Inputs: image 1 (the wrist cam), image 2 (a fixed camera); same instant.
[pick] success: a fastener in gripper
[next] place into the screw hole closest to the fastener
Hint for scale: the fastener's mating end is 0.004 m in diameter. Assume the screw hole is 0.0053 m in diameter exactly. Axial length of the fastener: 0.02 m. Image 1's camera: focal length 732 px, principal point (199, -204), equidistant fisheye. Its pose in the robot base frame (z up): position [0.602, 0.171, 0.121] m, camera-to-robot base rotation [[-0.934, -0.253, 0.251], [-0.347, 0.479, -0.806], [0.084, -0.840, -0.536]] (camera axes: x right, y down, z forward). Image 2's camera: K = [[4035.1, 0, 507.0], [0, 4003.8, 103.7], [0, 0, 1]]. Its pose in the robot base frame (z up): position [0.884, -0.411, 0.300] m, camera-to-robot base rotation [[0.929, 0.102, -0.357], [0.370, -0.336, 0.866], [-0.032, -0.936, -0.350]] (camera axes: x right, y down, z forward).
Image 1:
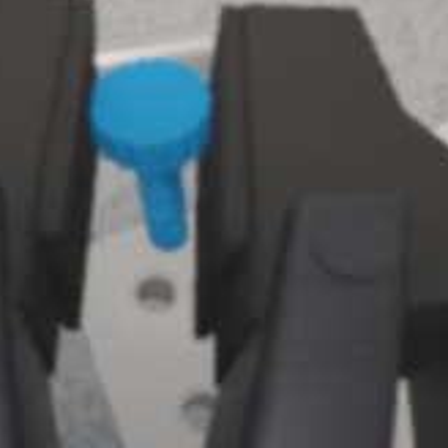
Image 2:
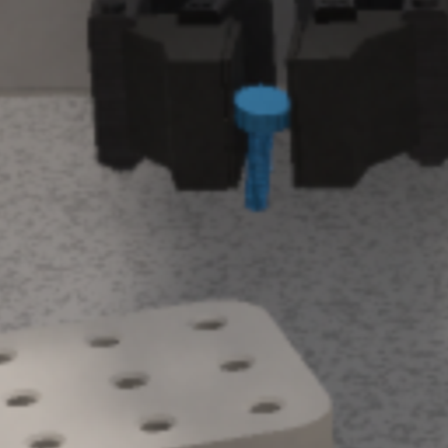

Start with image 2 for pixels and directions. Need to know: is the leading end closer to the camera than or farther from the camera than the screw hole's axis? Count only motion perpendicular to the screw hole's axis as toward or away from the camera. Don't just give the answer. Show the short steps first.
Image 2: leading end at (255, 205), screw hole at (264, 404)
Image 1: leading end at (168, 236), screw hole at (156, 291)
Let g be the gap along the axis, d the offset away from image 2's camera, and s the offset to the right in image 2
s ≈ 0.4 mm
In image 2 it looks 33.0 mm out along the axis: 0.91 g + 0.42 d = 33.0
In image 1 it looks 5.7 mm out along the axis: 0.32 g - 0.93 d - 0.17 s = 5.7
Solving: g = 33.8 mm, d = 5.4 mm
So: farther
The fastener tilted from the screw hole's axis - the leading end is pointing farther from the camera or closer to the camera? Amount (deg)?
farther, 10°
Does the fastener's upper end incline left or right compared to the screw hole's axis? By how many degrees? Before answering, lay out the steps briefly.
Leading end at (255, 205)
20 mm back along its center line: (263, 101)
If it were straight, that would be at (249, 92)
The difference has a component of 13.7 px right
At about 6.16 px/mm, that's 13.7 / 6.16 = 2.2 mm
Its upper end leans asin(2.2 / 20) = 6° that way, so its leading end points left
So: right, 6°
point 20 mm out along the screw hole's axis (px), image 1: (162, 240)
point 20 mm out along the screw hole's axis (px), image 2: (258, 294)
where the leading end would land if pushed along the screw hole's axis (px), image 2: (266, 391)
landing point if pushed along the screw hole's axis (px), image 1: (155, 326)
